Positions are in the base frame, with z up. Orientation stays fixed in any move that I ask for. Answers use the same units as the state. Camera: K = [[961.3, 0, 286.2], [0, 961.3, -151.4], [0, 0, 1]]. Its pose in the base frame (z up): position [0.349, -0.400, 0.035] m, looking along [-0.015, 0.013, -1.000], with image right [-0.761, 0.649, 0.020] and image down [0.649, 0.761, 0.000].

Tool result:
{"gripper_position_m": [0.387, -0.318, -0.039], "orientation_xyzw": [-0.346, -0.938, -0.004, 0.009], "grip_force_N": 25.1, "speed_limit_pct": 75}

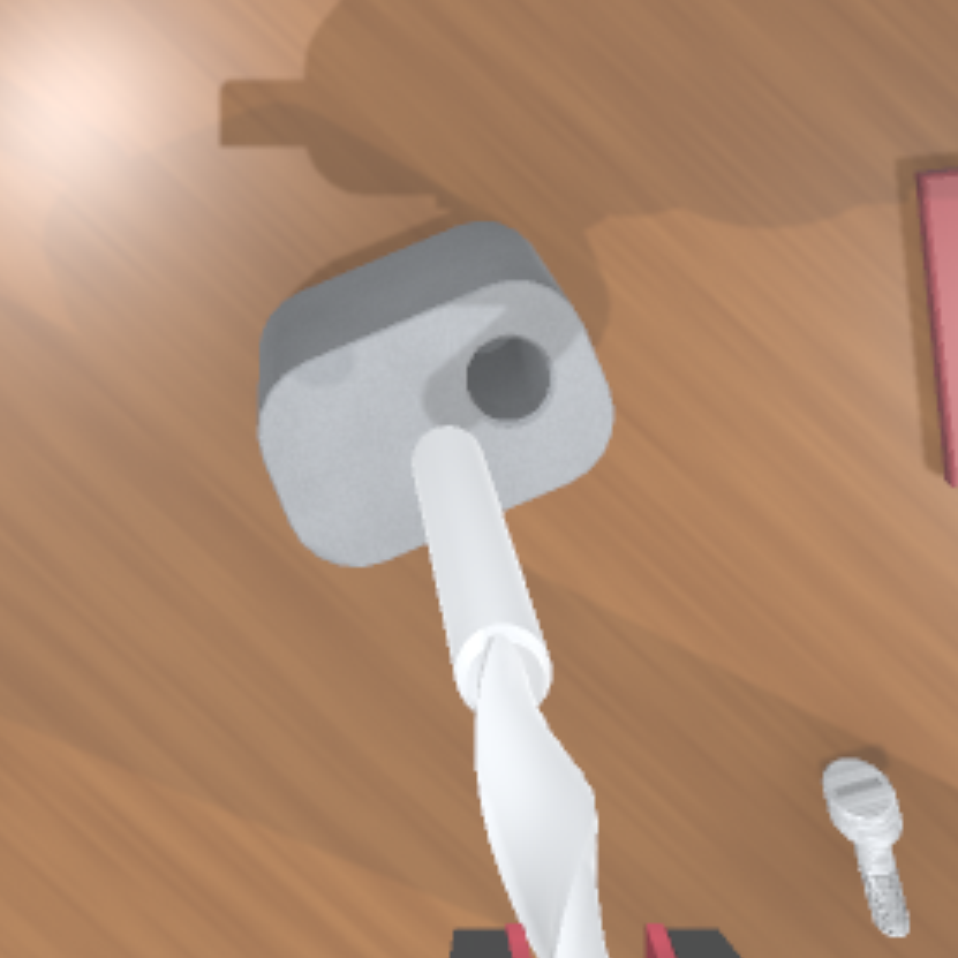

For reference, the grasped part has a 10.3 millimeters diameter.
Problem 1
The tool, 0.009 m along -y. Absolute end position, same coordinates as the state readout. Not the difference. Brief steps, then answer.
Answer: Now at [0.387, -0.318, -0.039]
Move by [0.000, -0.009, 0.000]
x: 0.387 + 0.000 = 0.387
y: -0.318 - 0.009 = -0.327
z: -0.039 + 0.000 = -0.039
Final answer: [0.387, -0.327, -0.039]
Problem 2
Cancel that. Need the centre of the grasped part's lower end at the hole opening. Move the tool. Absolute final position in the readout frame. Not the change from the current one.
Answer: [0.375, -0.314, -0.049]
